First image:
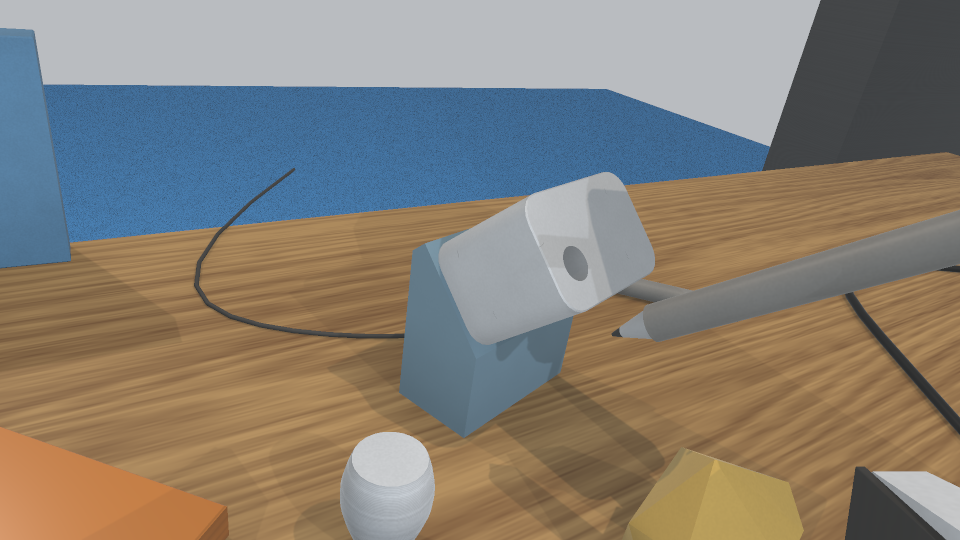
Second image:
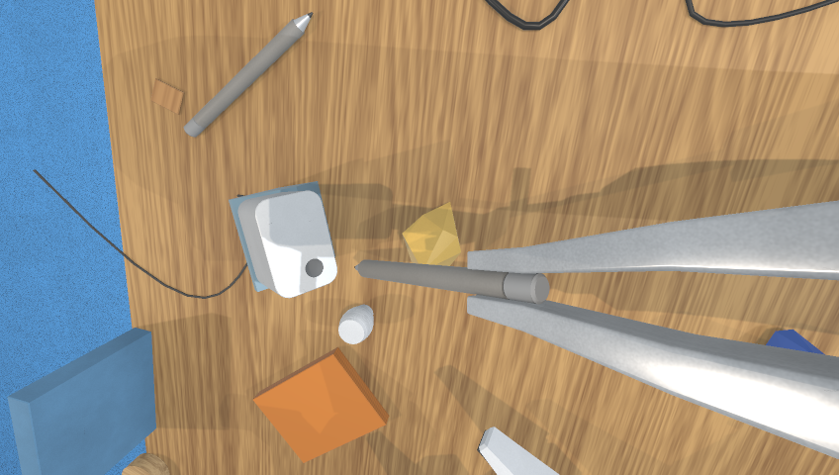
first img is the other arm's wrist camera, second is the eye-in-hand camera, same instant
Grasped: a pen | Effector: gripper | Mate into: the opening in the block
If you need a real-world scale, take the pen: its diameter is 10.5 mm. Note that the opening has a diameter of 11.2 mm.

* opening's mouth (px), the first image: (575, 263)
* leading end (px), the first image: (612, 334)
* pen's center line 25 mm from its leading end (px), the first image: (693, 311)
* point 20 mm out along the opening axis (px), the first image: (629, 240)
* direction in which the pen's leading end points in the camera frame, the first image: [-0.71, 0.30, 0.64]
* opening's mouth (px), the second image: (314, 268)
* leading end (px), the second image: (354, 267)
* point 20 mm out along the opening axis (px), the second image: (328, 273)
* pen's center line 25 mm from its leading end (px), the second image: (376, 269)
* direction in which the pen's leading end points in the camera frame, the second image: [-0.62, 0.01, 0.78]
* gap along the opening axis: 6.1 mm
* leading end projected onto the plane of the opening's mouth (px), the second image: (350, 265)
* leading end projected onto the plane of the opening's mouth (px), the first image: (596, 339)
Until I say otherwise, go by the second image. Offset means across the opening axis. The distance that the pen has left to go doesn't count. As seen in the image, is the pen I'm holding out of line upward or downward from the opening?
upward
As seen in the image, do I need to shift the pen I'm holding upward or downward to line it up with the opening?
downward
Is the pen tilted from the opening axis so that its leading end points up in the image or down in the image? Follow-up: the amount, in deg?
5° down
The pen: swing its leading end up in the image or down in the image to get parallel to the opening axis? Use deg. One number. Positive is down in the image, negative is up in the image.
-5
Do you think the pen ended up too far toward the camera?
No
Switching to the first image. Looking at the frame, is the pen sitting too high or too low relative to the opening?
Too low
